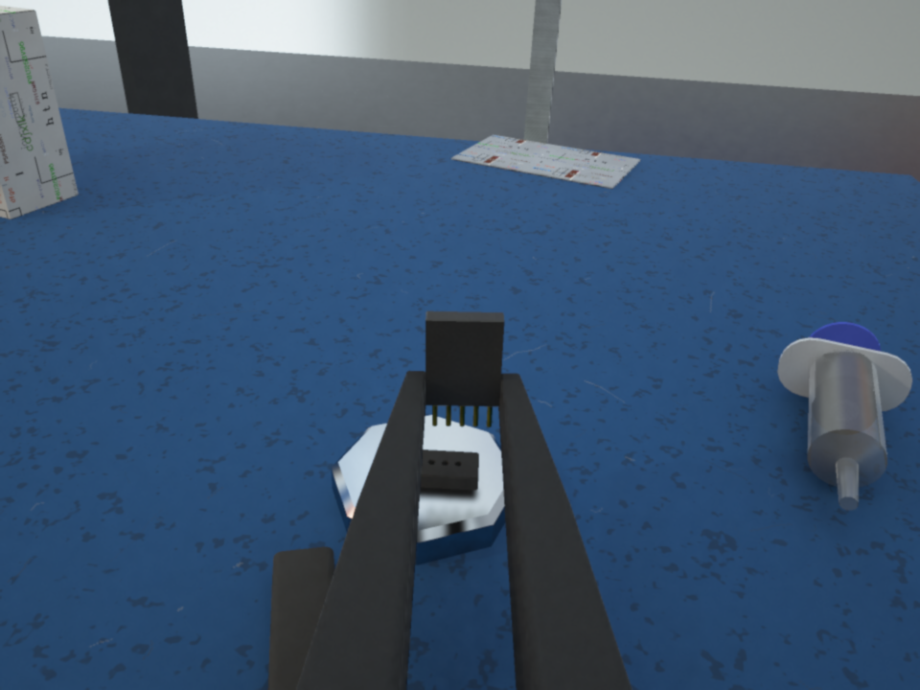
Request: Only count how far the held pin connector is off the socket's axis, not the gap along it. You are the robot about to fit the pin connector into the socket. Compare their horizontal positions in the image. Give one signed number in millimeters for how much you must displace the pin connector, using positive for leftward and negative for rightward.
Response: +7.5 mm
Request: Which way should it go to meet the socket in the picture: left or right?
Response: Left
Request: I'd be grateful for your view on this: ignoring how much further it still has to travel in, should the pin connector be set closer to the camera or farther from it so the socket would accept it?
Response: closer
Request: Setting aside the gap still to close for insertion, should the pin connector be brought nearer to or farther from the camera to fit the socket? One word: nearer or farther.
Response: nearer
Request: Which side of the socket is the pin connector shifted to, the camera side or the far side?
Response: The far side, 2.3 mm.
